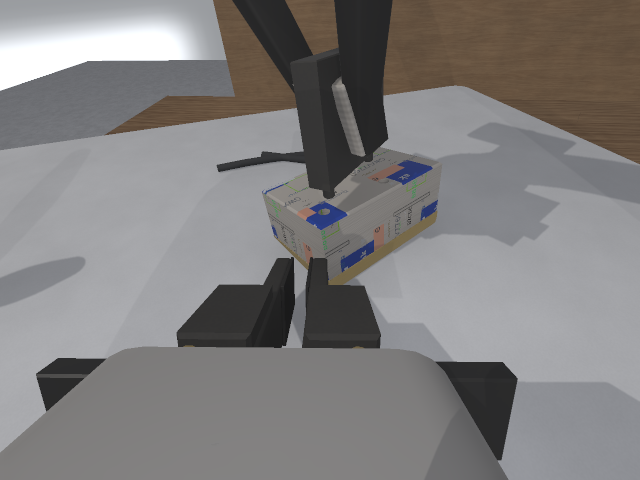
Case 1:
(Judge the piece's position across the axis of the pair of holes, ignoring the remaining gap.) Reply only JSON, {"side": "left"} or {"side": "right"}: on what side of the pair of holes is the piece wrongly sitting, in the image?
{"side": "left"}
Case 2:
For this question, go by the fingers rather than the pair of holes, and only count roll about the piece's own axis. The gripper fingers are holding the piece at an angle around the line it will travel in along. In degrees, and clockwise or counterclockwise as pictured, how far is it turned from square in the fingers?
20 degrees, counterclockwise
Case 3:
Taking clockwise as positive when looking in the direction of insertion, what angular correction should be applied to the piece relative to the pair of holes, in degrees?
20°
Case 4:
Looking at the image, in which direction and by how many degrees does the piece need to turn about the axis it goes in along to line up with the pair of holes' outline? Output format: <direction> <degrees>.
clockwise 20
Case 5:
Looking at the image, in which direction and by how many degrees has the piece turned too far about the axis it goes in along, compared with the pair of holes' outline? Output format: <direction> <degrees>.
counterclockwise 20
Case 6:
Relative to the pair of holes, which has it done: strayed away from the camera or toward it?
away
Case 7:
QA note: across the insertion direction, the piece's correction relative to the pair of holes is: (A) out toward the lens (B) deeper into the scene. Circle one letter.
A
